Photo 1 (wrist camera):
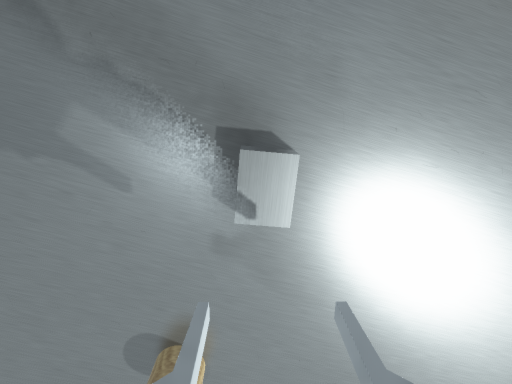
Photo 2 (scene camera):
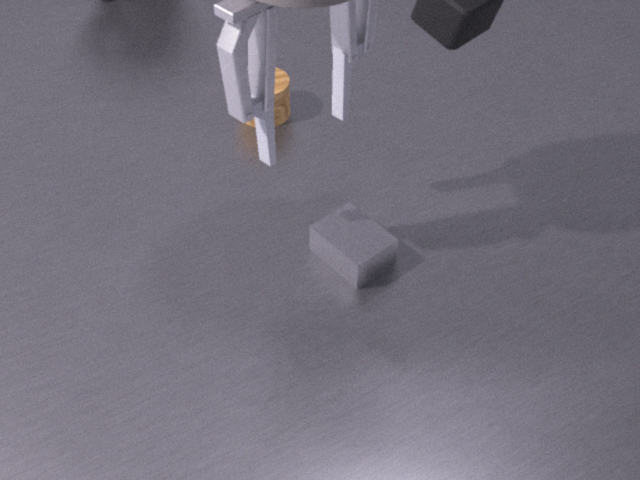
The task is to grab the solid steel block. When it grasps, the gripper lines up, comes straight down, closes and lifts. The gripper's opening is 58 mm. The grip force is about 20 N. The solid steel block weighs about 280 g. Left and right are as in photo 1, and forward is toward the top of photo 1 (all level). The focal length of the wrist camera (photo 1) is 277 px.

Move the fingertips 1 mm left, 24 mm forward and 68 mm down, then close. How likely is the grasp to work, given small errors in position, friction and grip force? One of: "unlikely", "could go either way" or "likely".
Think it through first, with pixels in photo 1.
Open fingertips: (221, 211) and (307, 211)
Their height above the table: 8 mm
Way in: clear.
The fingers overlap it by 14 mm from their tips.
Width at the pads: 35 mm
Once gripped, the pads press on it head-on.
Weight: about 280 g
Center of mass: (265, 185), 20 mm horizontally from the middle of where it's gripped
The pads can hold that.
Answer: likely

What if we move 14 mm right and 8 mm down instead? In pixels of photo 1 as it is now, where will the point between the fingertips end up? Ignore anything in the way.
(300, 299)

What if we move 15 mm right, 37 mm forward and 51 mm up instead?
(350, 324)

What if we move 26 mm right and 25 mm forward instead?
(333, 261)

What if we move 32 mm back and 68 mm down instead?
(264, 283)

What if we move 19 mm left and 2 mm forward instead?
(232, 307)

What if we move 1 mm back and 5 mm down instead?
(271, 304)

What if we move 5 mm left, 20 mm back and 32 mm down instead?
(259, 301)
